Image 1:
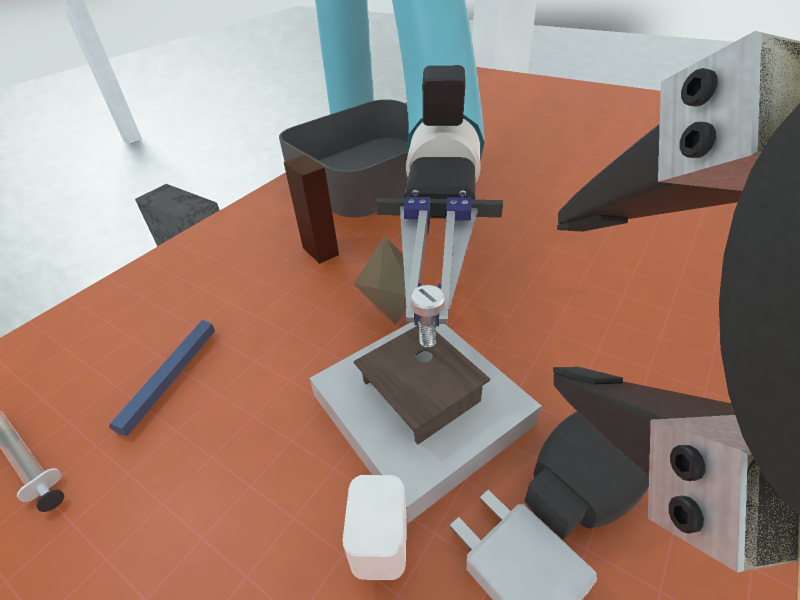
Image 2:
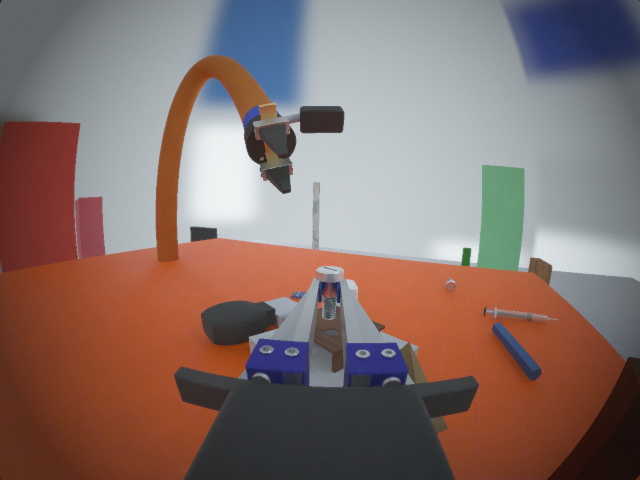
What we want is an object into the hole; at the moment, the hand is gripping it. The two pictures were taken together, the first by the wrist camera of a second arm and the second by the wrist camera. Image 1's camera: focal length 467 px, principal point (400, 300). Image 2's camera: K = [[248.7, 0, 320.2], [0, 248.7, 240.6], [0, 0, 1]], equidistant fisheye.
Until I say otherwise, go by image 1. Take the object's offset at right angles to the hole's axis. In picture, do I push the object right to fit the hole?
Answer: No
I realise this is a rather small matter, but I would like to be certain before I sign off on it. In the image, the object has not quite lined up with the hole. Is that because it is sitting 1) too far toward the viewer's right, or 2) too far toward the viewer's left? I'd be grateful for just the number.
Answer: 1
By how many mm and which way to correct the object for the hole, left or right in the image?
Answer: 2.3 mm left
